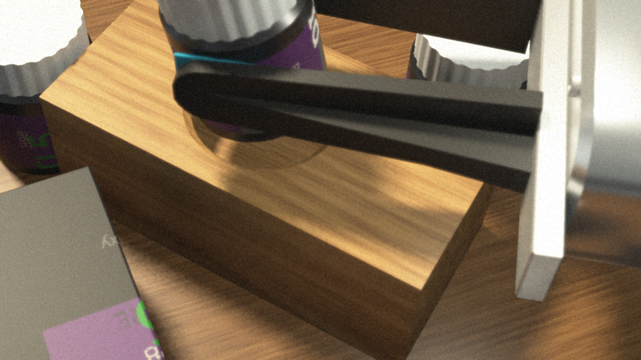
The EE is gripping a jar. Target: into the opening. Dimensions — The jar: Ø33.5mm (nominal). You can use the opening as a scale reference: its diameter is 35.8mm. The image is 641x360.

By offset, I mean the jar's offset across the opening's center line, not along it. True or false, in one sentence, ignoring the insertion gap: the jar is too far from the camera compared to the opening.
True, it is too far from the camera.
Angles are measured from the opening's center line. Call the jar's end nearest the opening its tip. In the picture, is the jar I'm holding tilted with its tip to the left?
No
